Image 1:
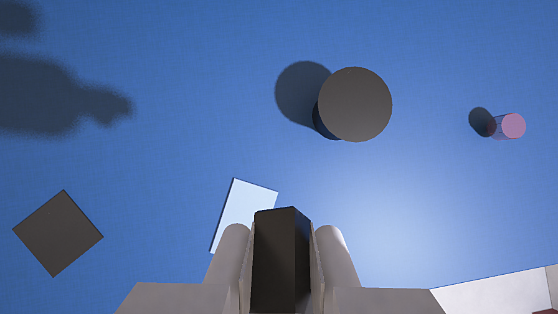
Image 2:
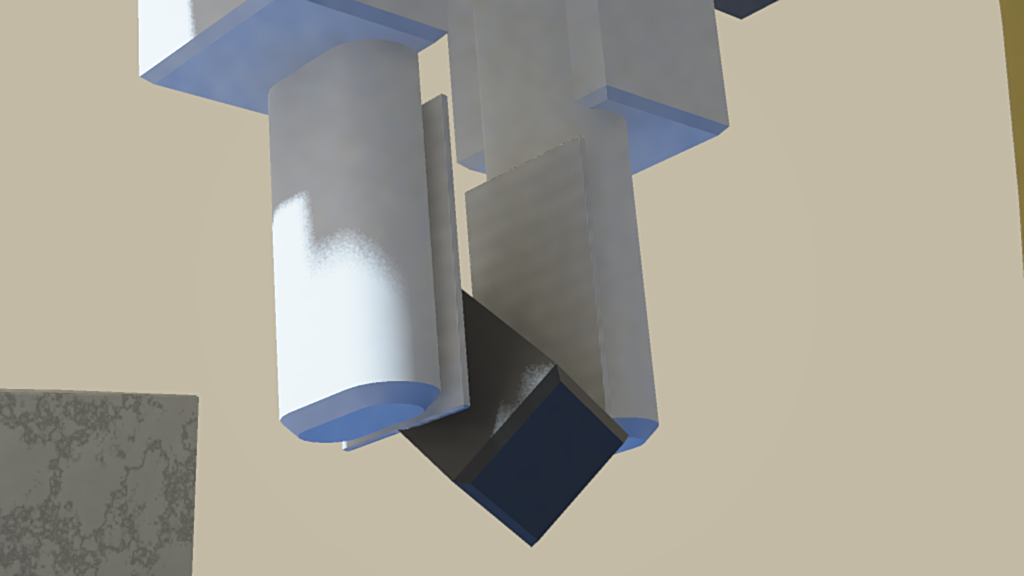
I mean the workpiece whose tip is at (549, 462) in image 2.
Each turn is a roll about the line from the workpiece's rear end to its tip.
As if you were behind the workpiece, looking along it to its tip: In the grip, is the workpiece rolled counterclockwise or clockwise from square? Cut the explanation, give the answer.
Counterclockwise

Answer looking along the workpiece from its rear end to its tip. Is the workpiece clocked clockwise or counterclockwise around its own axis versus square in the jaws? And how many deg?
Counterclockwise, 24.7°
